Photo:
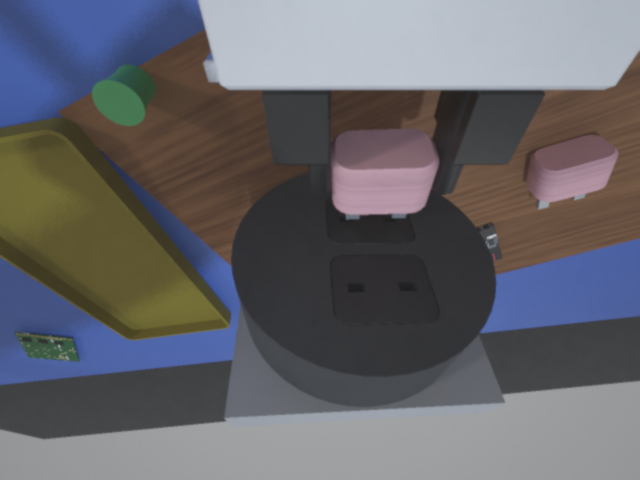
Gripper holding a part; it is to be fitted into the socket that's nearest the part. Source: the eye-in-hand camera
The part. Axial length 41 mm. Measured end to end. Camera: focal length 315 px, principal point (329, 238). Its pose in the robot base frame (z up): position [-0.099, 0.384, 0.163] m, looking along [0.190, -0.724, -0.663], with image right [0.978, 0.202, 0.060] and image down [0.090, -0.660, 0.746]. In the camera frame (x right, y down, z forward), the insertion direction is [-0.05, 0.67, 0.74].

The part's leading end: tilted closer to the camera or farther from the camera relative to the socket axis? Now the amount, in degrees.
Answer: Farther, 9°
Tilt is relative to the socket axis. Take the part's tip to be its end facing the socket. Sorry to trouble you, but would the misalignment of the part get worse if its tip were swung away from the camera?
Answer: Yes
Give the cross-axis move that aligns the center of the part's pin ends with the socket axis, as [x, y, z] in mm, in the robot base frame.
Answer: [-1.7, -0.3, -4.4]
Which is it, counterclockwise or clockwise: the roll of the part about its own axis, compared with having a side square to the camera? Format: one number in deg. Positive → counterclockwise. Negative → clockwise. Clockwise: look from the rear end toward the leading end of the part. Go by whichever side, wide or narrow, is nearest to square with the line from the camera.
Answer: 10
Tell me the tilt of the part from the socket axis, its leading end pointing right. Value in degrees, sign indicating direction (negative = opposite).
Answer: 3
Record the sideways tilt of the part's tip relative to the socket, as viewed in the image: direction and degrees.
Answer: Right, 3°
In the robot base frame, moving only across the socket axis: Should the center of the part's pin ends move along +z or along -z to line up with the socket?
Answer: -z
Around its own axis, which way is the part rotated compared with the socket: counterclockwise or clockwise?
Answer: Clockwise
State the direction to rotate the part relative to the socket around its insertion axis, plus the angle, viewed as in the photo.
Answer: counterclockwise, 3°
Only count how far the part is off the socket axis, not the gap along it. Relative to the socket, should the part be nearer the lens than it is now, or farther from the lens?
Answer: Farther
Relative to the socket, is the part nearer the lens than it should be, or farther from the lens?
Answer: Nearer
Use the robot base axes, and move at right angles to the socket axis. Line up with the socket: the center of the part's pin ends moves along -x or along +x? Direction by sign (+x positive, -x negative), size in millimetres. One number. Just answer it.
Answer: -2
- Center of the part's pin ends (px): (375, 215)
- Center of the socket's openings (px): (368, 218)
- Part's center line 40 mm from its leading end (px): (383, 151)
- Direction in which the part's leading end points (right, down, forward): [0.04, 0.55, 0.83]
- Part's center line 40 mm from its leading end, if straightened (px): (391, 142)
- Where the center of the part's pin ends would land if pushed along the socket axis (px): (373, 224)
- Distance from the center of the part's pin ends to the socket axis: 5 mm
